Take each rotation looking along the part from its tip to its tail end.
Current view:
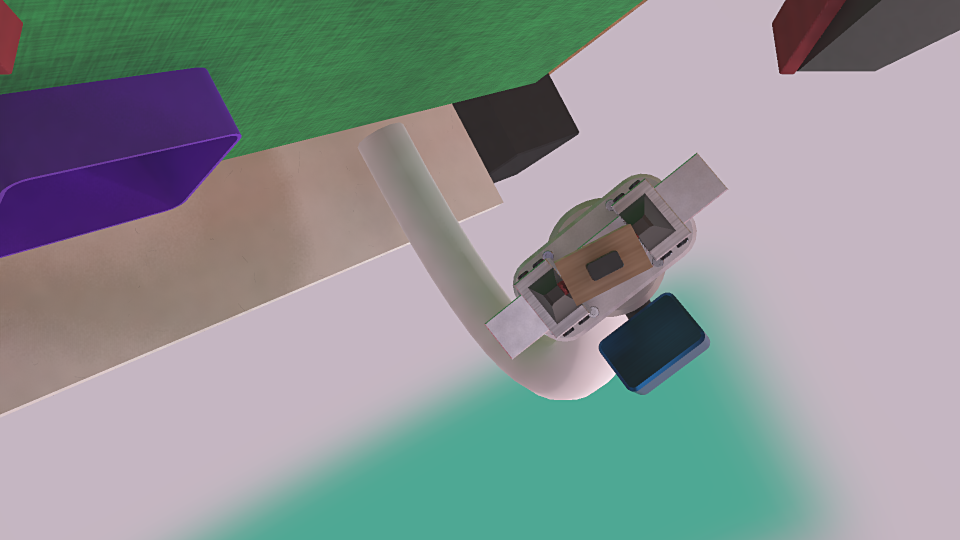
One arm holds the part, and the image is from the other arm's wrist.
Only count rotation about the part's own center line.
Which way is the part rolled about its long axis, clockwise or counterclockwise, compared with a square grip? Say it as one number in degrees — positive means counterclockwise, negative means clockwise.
-12
